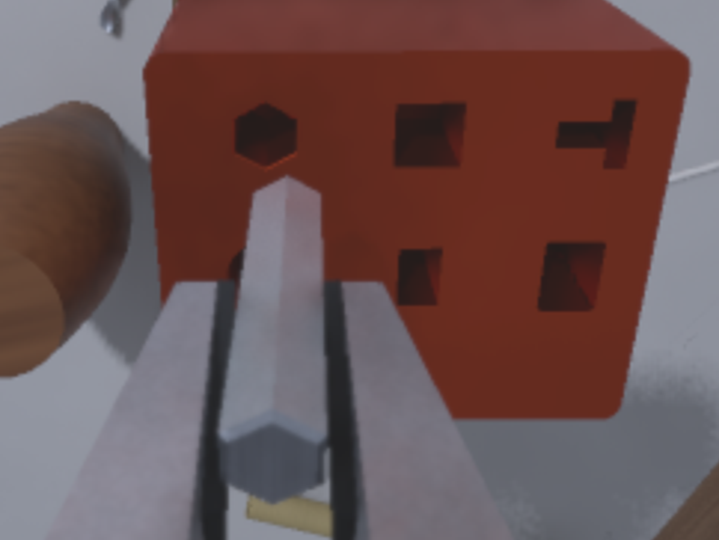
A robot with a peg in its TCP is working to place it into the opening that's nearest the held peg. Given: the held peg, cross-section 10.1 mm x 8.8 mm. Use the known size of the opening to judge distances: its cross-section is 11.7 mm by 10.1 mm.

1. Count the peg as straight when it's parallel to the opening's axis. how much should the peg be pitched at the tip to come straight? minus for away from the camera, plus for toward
+2°
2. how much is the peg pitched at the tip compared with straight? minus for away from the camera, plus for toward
-2°
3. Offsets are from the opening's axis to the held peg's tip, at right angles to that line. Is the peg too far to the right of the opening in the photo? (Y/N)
Y
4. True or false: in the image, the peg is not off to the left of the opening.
True
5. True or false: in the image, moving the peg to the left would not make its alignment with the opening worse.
True
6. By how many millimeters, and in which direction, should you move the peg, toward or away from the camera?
1.1 mm away from the camera
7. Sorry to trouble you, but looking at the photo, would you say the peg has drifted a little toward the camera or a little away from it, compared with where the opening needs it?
toward
